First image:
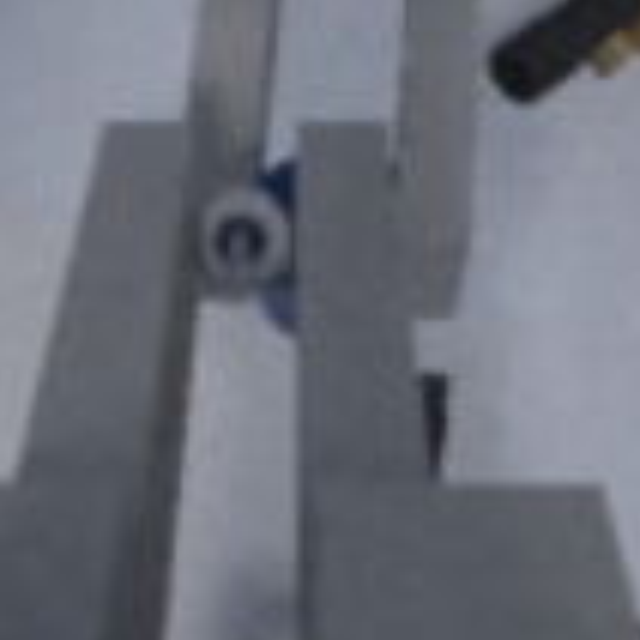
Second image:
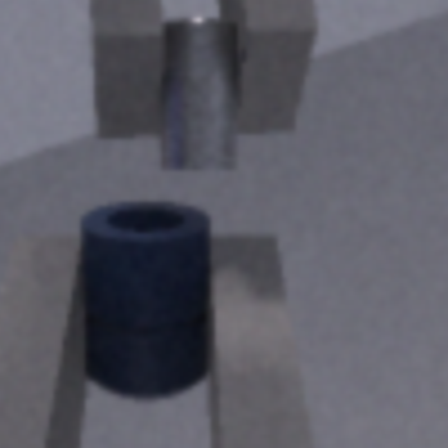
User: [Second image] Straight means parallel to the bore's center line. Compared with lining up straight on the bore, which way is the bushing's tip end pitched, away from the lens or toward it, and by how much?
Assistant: Toward the lens, 16°

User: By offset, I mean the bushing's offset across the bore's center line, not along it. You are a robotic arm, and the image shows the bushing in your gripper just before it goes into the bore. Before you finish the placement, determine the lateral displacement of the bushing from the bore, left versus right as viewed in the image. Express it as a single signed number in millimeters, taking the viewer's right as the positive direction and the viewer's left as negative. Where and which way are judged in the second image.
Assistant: +7 mm

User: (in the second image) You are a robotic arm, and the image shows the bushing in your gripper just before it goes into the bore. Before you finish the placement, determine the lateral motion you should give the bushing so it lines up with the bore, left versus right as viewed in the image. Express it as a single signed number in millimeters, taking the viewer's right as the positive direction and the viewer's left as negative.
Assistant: -7 mm

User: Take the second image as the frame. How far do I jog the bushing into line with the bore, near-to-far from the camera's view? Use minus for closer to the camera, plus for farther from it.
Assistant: -6 mm
